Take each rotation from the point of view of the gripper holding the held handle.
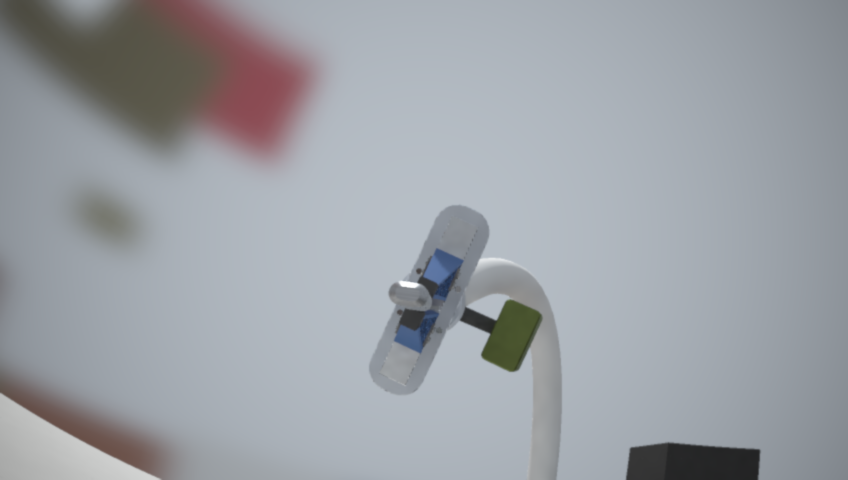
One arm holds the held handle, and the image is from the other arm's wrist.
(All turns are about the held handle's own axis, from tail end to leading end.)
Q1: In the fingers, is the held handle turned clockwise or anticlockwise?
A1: clockwise
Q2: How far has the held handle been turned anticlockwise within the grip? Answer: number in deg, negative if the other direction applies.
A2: -17
